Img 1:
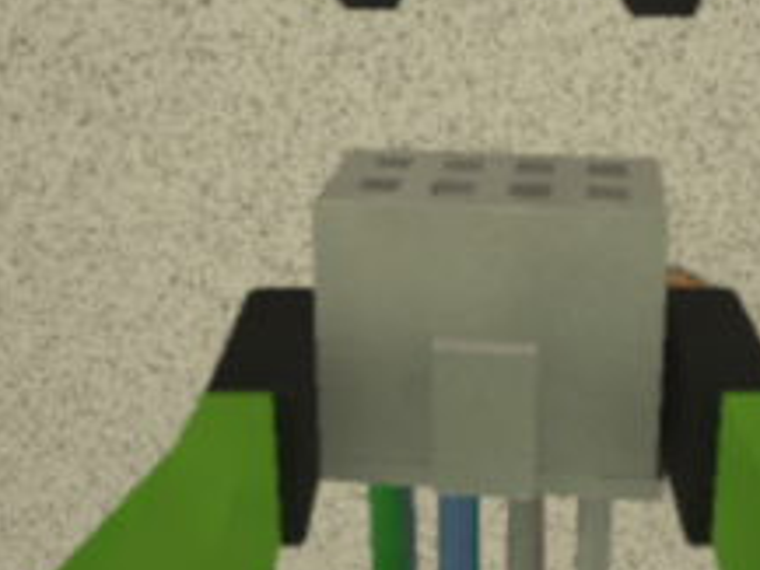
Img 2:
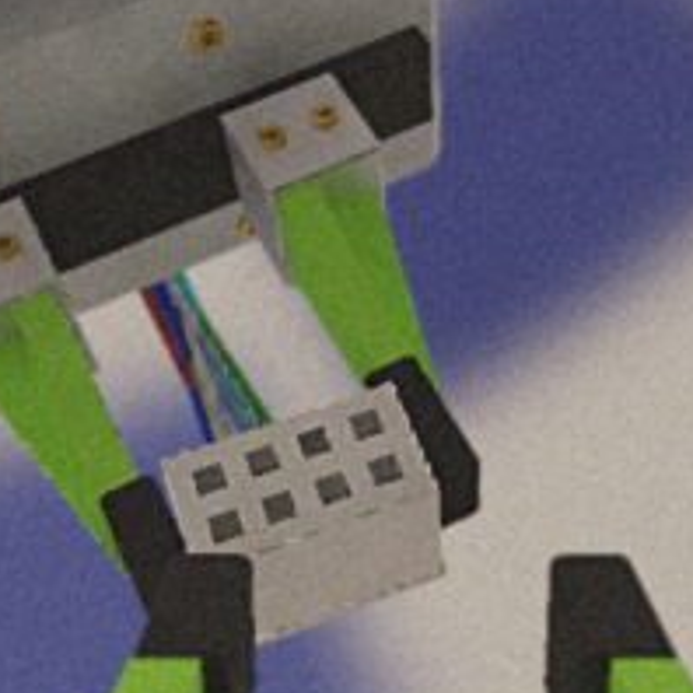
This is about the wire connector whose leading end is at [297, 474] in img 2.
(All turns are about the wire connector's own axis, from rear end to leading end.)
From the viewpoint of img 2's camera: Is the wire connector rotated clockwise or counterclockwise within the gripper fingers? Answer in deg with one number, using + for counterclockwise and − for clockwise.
-6
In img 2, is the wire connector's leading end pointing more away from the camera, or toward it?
toward
